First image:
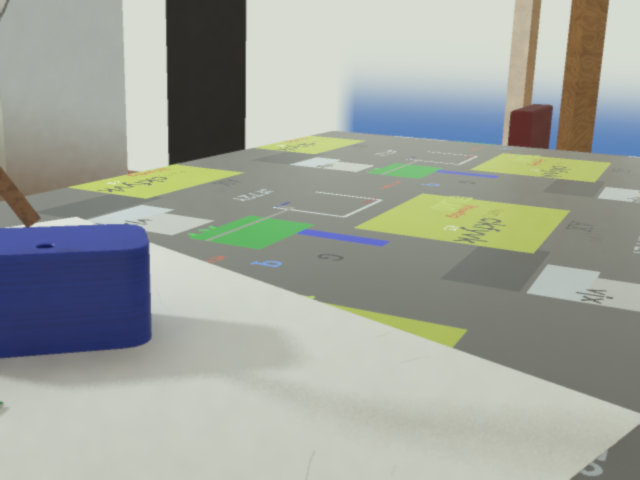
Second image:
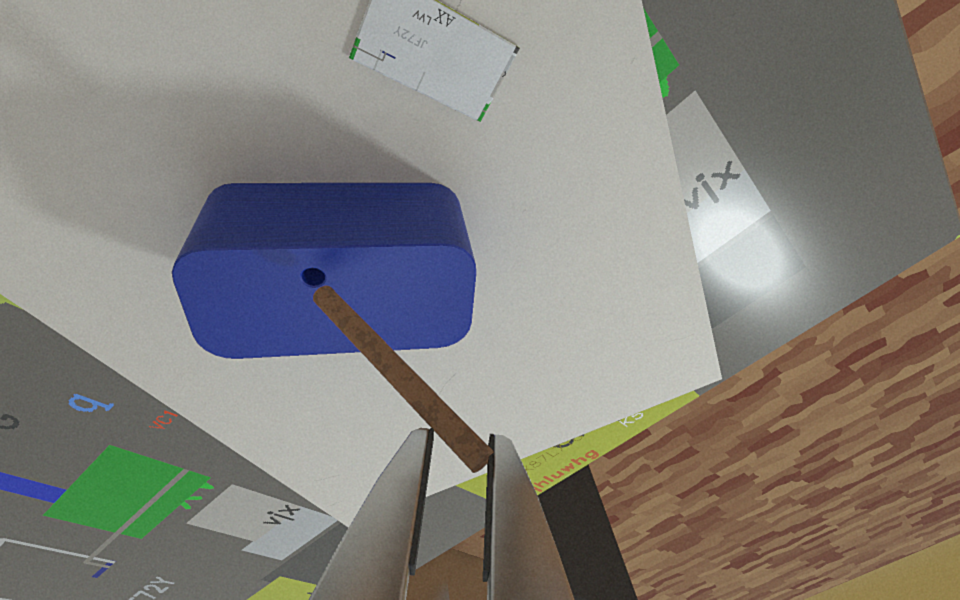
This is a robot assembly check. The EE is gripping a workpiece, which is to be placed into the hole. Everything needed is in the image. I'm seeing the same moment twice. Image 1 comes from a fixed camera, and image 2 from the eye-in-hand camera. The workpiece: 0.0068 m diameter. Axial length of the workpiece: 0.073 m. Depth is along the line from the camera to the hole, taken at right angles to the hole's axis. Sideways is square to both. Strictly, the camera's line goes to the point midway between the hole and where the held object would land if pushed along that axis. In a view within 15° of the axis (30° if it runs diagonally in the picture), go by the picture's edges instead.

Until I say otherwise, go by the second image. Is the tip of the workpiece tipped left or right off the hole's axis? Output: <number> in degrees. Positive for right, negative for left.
-32

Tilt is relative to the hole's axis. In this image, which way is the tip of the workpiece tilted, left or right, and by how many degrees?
Left, 32 degrees

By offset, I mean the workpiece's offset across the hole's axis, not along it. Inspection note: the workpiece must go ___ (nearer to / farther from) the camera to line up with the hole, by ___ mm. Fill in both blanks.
Farther from, 2 mm

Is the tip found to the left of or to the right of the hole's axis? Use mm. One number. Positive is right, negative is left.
4

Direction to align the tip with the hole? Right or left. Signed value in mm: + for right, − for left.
-4

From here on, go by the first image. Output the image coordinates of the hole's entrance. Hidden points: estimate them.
[45, 246]

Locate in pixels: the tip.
[33, 222]

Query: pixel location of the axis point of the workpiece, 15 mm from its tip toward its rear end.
[10, 192]

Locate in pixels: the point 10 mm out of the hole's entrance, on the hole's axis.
[43, 222]

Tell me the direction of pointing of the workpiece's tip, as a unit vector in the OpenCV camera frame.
[0.50, 0.80, 0.34]

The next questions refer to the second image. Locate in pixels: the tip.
[323, 295]

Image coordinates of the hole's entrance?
[313, 277]

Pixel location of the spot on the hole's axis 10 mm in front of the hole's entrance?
[310, 297]

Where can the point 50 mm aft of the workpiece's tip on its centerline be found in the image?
[422, 398]

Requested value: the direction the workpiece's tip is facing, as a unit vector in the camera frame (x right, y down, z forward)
[-0.66, -0.53, 0.54]

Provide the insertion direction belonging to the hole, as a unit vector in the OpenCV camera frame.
[-0.15, -0.63, 0.76]

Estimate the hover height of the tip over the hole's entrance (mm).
10 mm

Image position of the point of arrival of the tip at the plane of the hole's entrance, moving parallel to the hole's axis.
[325, 275]

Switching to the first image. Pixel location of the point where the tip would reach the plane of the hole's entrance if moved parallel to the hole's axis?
[35, 246]
